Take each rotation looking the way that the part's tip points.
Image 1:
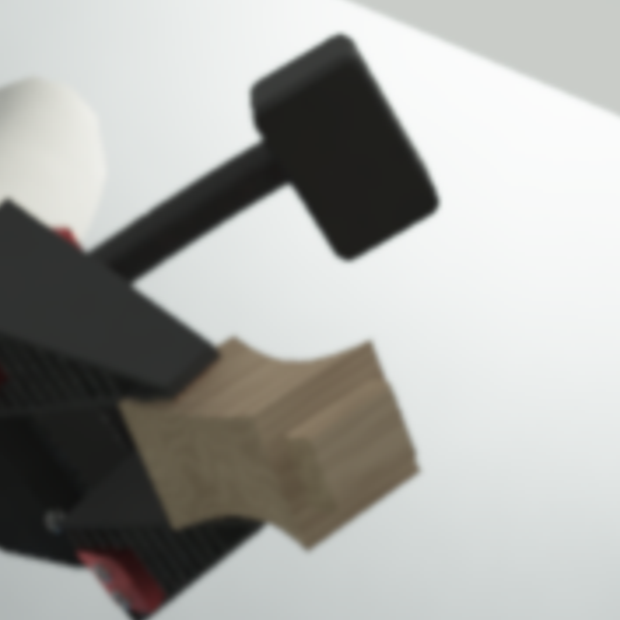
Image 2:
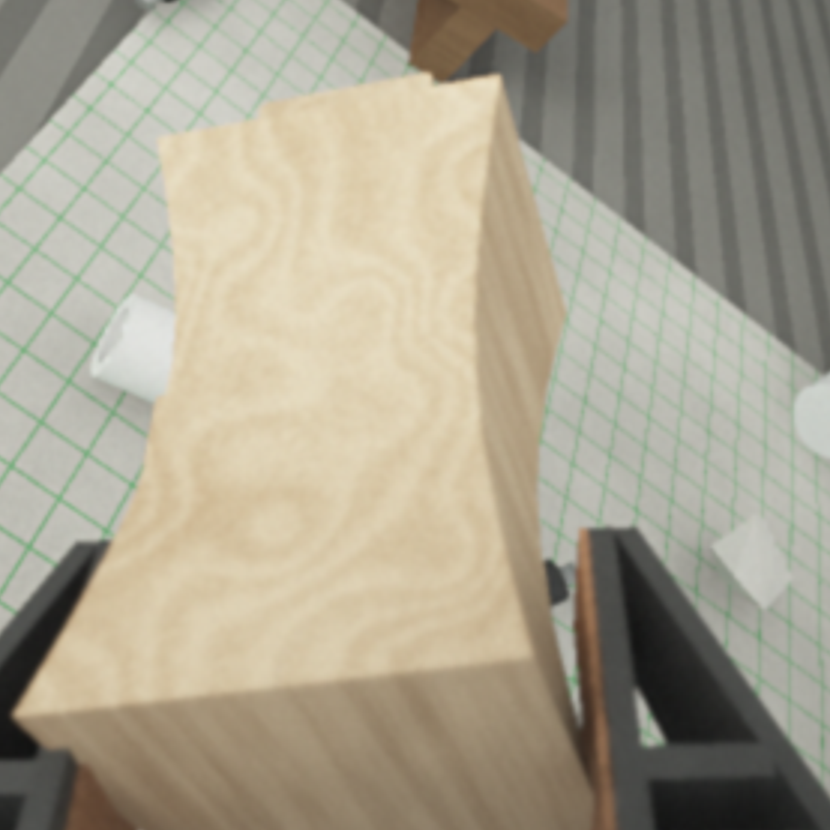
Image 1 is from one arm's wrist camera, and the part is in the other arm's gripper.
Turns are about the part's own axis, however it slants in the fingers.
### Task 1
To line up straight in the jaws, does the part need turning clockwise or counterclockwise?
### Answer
Clockwise

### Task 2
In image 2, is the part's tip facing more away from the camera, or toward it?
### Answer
Away
